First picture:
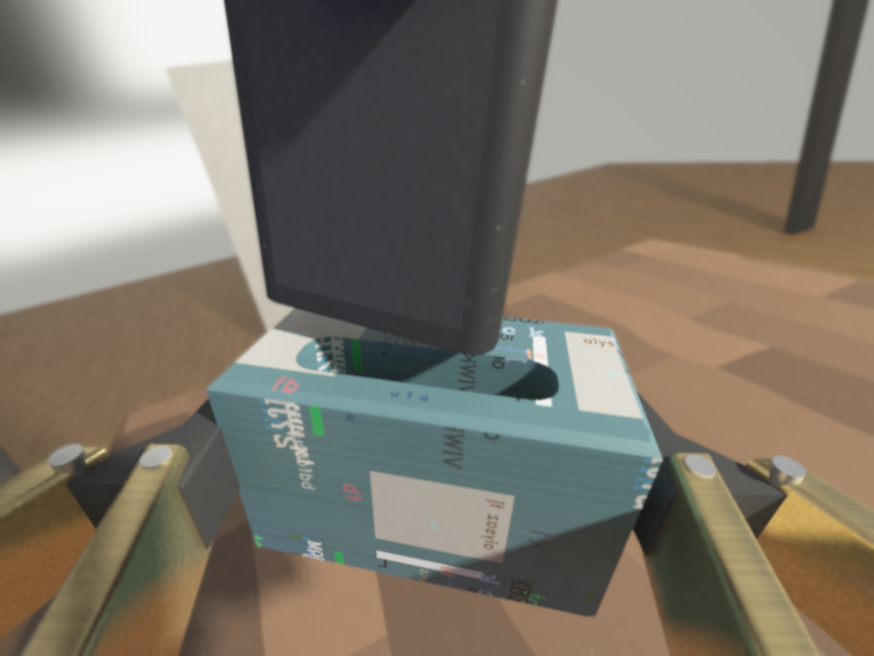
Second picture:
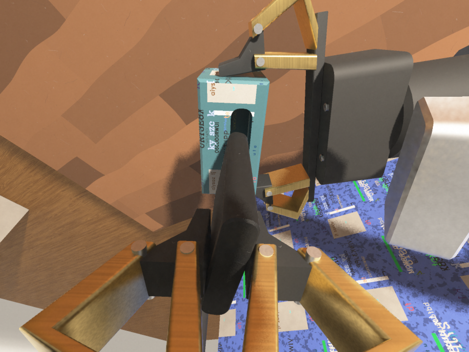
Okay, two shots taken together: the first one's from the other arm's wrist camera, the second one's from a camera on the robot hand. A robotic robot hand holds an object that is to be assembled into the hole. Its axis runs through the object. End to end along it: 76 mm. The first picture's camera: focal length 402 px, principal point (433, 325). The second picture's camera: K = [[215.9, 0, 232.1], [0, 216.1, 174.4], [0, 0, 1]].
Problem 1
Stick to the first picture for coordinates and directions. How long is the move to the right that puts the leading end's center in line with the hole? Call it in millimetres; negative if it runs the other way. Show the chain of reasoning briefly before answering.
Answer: Leading end at (376, 316), hole at (423, 365)
Gap along the axis ≈ 6.7 mm
Pushed straight in, it lands at (378, 343)
Its miss has a component of 44.8 px to the left
Scale that way ≈ 4.89 px/mm
Offset = 44.8 / 4.89 = 9.2 mm
Answer: 9.2
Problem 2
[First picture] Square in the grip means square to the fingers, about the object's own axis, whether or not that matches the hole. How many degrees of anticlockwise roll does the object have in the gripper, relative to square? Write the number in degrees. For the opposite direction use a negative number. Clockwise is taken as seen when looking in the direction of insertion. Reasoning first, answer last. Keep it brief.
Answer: Across its leading end, its midline runs from (278, 291) to (492, 346)
Square in the fingers, that would run from (265, 299) to (496, 334)
So it's rolled about 11° clockwise
Answer: -11
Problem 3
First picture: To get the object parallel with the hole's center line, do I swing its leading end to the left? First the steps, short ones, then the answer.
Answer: Leading end at (376, 316)
50 mm back along its center line: (376, 10)
If it were straight, that would be at (359, 9)
The difference has a component of 17.3 px to the right
At about 7.01 px/mm, that's 17.3 / 7.01 = 2.5 mm
Its rear end leans asin(2.5 / 50) = 3° that way, so its leading end points to the left
Answer: No
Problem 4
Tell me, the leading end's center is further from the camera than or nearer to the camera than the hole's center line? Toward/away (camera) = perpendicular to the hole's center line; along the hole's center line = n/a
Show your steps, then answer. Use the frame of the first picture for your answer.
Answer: The first picture: leading end at (376, 316), hole at (423, 365)
The second picture: leading end at (230, 169), hole at (239, 149)
Let g be the gap along the axis, d the offset away from the first picture's camera, and s the offset to the right in the first picture
s ≈ -9.2 mm
In the first picture it looks 9.9 mm out along the axis: 0.82 g + 0.57 d + 0.04 s = 9.9
In the second picture it looks -6.8 mm across the axis (right is positive): -0.99 d - 0.16 s = -6.8
Solving: g = 6.7 mm, d = 8.4 mm
Answer: Further
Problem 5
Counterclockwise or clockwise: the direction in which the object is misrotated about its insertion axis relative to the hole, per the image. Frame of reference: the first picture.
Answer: clockwise
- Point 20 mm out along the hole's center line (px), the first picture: (424, 269)
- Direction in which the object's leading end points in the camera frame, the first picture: [-0.07, 0.87, 0.49]
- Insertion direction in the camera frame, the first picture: [-0.02, 0.87, 0.49]
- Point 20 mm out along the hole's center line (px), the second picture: (240, 165)
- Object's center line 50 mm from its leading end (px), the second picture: (227, 223)
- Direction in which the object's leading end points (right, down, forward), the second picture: [0.01, -0.50, 0.87]
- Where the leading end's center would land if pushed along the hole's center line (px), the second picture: (230, 164)
